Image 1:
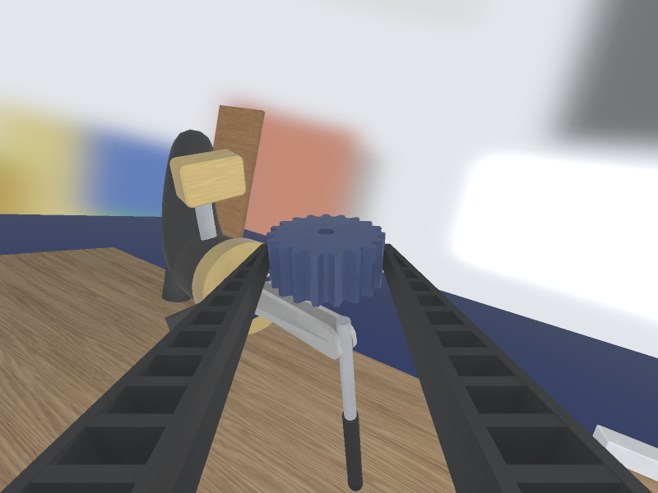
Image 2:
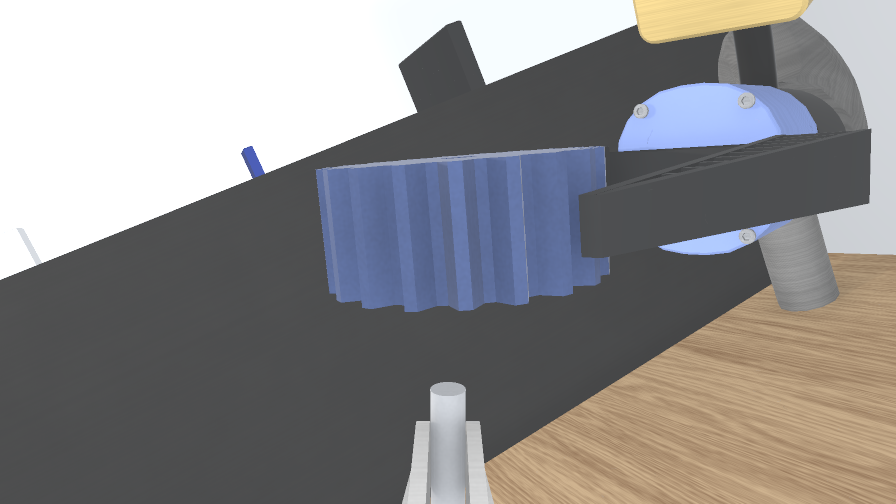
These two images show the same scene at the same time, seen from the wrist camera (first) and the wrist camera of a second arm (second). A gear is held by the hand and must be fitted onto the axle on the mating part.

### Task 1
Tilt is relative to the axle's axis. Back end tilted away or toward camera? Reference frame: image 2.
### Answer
away
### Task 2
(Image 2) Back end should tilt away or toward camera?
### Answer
toward
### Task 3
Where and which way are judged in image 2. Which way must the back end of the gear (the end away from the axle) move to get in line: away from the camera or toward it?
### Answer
Toward it
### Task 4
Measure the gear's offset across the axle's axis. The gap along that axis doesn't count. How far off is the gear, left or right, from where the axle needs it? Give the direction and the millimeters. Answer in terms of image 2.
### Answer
4.0 mm right
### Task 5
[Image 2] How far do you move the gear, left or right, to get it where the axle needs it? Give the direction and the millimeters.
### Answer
4.0 mm left
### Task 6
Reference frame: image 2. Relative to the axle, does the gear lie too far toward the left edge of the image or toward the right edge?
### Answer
It lies too far toward the right edge.
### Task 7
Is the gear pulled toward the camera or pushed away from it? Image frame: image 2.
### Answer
pulled
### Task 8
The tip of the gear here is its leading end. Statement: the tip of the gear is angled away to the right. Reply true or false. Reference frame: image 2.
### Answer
true
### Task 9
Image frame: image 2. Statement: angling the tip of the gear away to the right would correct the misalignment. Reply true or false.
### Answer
false
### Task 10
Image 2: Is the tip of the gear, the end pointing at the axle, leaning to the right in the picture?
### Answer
Yes
